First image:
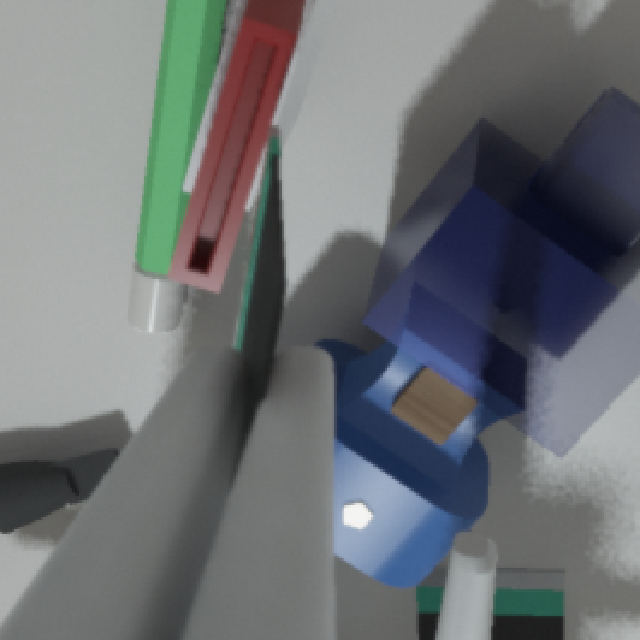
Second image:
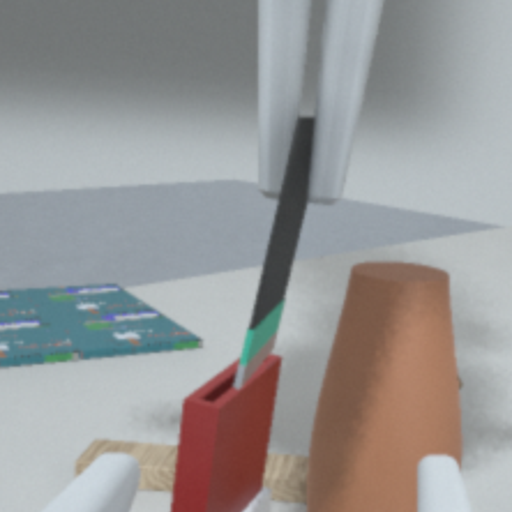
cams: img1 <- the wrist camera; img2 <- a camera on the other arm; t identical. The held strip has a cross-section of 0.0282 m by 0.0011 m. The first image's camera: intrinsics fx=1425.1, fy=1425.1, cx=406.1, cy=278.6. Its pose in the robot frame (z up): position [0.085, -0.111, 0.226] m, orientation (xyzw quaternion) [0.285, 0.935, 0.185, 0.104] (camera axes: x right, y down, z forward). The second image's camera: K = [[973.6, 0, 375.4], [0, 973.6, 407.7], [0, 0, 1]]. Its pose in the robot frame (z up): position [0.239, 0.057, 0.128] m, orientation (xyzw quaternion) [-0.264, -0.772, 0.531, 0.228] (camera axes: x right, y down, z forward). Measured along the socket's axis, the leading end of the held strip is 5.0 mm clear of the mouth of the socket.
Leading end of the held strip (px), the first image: (254, 241)
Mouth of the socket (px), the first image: (230, 161)
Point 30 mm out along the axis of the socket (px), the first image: (200, 274)
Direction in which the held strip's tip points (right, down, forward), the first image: [-0.10, -0.40, 0.91]
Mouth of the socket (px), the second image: (237, 376)
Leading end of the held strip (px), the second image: (255, 366)
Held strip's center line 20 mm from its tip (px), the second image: (281, 256)
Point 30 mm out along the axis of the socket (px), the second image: (259, 214)
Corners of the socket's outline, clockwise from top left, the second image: (199, 398), (258, 354), (268, 356), (212, 401)
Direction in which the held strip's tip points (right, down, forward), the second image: [-0.26, 0.92, 0.30]
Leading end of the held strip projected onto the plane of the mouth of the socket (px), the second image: (251, 393)
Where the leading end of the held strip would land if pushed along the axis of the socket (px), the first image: (258, 224)
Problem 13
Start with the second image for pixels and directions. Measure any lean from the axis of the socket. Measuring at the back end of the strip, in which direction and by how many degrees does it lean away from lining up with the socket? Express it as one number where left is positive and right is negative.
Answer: -5°
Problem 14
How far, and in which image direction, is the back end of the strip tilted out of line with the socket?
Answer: 5° to the right
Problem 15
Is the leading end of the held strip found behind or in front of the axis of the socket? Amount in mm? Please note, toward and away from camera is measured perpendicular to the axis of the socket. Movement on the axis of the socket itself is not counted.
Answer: In front, 7.9 mm
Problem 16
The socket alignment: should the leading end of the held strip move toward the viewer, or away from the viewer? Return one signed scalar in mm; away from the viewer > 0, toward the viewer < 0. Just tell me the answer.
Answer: 7.9
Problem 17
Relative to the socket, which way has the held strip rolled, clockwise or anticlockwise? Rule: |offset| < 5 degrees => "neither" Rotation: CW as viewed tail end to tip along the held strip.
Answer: Anticlockwise
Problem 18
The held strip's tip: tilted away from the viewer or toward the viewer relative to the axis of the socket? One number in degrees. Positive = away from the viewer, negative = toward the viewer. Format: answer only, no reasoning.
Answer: -2
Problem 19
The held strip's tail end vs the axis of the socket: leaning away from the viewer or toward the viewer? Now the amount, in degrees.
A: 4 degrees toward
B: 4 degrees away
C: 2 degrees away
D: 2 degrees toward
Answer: C
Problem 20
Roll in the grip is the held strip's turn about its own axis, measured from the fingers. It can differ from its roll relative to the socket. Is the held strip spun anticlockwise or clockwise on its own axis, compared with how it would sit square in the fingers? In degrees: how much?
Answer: Clockwise, 12 degrees
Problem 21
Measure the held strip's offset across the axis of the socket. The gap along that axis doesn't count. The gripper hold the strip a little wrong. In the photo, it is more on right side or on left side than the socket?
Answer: Right side
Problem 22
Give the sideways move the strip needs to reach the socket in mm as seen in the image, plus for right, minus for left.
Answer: -3.0 mm
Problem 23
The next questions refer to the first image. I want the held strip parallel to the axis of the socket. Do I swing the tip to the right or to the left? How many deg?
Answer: Right, 4 degrees
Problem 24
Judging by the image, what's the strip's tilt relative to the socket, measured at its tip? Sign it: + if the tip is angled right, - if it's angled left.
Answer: -4°
